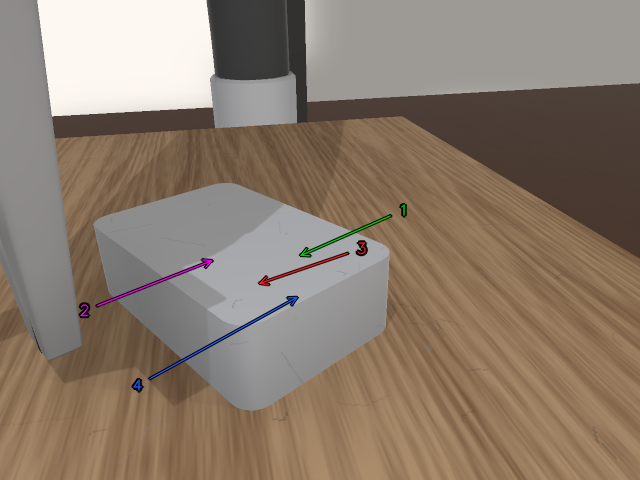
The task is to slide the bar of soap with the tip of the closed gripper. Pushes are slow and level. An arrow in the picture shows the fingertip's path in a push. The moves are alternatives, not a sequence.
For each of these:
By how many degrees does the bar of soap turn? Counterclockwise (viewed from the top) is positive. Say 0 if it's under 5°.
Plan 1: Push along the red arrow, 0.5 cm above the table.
0
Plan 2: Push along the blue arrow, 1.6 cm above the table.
28
